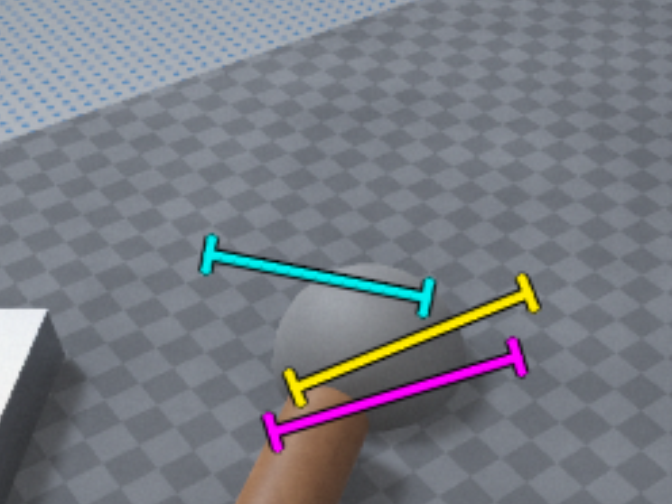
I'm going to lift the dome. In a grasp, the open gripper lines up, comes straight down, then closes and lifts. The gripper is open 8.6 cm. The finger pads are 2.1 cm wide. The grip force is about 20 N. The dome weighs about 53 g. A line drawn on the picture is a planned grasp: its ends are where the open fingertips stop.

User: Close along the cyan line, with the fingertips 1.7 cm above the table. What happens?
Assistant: A finger hits the dome on the way in.
